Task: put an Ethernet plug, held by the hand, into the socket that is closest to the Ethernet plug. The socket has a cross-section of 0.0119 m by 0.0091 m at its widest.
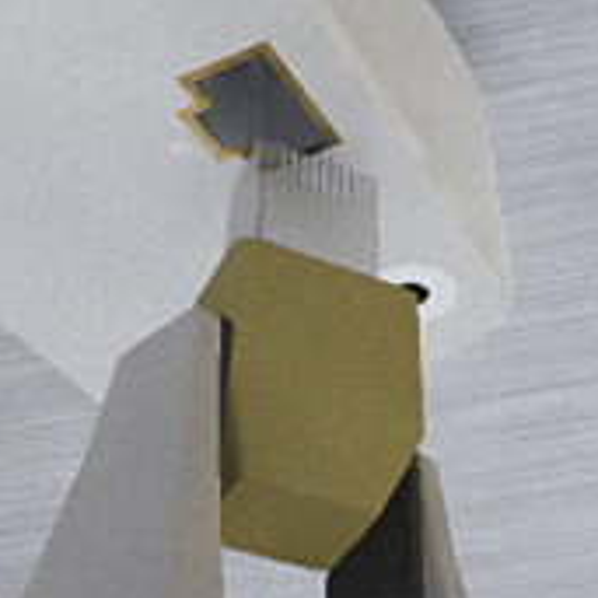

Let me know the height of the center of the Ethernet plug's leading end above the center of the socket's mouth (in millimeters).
1
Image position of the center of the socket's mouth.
(262, 111)
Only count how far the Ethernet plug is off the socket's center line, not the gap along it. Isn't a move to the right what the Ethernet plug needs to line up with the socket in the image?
No
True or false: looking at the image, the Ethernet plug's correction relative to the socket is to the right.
False
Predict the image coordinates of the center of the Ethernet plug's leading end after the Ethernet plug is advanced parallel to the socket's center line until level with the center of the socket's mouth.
(305, 170)
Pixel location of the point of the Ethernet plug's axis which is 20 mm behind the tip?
(294, 360)
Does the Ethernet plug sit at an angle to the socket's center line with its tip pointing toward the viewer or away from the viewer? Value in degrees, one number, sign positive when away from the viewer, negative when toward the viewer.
4
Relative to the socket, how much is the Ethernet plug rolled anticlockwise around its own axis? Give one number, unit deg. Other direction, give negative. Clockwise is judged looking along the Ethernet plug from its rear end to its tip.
36
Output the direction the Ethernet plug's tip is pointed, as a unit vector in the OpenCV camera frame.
[0.00, -0.60, 0.80]
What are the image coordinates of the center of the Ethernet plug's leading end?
(305, 181)
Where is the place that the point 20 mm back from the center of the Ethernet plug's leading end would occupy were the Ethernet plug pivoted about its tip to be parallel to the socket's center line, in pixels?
(304, 371)
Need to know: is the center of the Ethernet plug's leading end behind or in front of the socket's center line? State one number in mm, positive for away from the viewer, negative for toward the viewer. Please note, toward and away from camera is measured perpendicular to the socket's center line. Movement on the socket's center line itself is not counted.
7
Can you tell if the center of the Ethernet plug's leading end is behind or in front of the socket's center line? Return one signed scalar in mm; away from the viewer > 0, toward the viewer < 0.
7
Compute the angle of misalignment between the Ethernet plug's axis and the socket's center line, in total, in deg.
5
